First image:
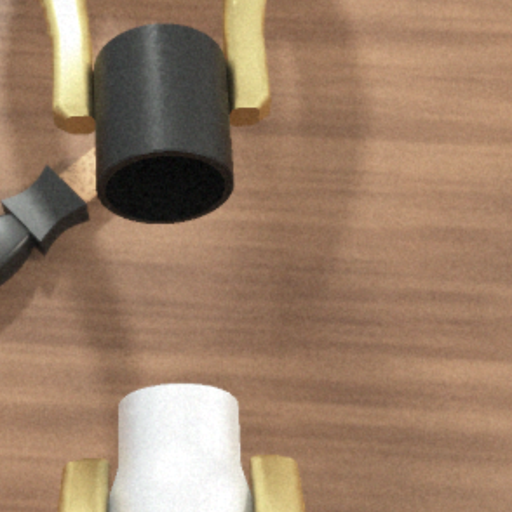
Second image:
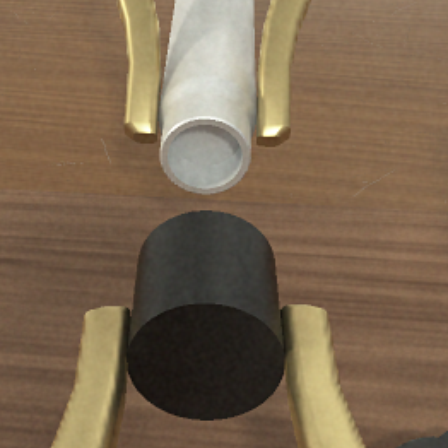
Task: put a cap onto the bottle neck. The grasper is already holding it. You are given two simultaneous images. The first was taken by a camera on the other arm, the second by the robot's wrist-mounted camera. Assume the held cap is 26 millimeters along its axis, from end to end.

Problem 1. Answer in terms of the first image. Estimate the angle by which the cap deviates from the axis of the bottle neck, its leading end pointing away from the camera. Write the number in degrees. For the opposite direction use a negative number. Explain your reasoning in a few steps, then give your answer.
Leading end at [165, 190]
20 mm back along its center line: [160, 96]
If it were straight, that would be at [163, 99]
The difference has a component of 2.7 px nearer to the camera
At about 3.56 px/mm, that's 2.7 / 3.56 = 0.8 mm
Its tail end leans asin(0.8 / 20) = 2° that way, so its leading end points further from the camera
Final answer: 2
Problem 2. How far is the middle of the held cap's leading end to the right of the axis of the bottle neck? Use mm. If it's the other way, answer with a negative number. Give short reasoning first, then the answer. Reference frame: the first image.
Leading end at [165, 190], bottle neck at [178, 404]
Gap along the axis ≈ 40.7 mm
Pushed straight on, it lands at [169, 400]
Its miss has a component of 8.8 px to the left
Scale that way ≈ 6.02 px/mm
Offset = 8.8 / 6.02 = 1.5 mm
Final answer: -1.5
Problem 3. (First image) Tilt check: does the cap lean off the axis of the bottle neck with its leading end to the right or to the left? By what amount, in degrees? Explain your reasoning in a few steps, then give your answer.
Leading end at [165, 190]
20 mm back along its center line: [160, 96]
If it were straight, that would be at [163, 99]
The difference has a component of 2.8 px to the left
At about 5.35 px/mm, that's 2.8 / 5.35 = 0.5 mm
Its tail end leans asin(0.5 / 20) = 1° that way, so its leading end points to the right
Final answer: right, 1°
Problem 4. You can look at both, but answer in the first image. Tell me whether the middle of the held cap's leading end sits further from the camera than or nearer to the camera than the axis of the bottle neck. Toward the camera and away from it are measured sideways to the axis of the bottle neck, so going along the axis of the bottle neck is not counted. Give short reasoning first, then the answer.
The first image: leading end at [165, 190], bottle neck at [178, 404]
The second image: leading end at [206, 267], bottle neck at [205, 157]
Let g be the gap along the axis, d the offset away from the first image's camera, and s the offset to the right in the first image
s ≈ -1.5 mm
In the first image it looks 38.8 mm out along the axis: 0.94 g - 0.35 d = 38.8
In the second image it looks 19.7 mm out along the axis: 0.53 g + 0.85 d + 0.03 s = 19.7
Solving: g = 40.5 mm, d = -2.0 mm
Final answer: nearer
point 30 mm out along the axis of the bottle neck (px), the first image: [174, 247]
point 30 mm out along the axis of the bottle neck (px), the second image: [200, 239]
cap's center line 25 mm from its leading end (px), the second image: [205, 361]
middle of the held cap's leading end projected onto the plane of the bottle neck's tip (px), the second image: [211, 150]
